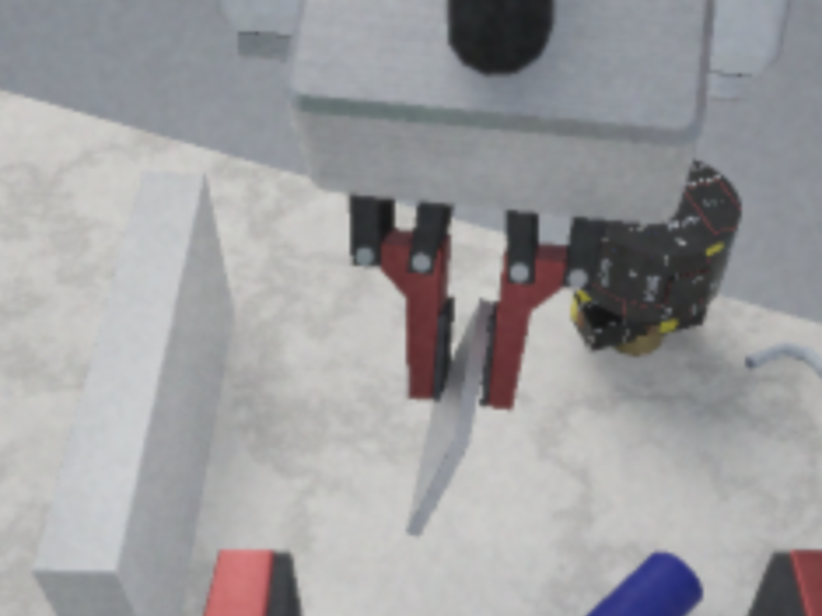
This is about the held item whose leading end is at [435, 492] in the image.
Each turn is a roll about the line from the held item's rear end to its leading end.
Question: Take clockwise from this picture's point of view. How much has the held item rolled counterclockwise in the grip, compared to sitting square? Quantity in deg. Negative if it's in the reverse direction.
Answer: -17
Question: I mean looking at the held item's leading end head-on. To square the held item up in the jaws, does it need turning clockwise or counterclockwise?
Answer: counterclockwise
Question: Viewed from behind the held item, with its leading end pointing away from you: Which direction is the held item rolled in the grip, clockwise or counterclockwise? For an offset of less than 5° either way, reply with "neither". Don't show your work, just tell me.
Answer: counterclockwise
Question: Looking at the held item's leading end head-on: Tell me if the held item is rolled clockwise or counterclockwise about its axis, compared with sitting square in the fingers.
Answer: clockwise
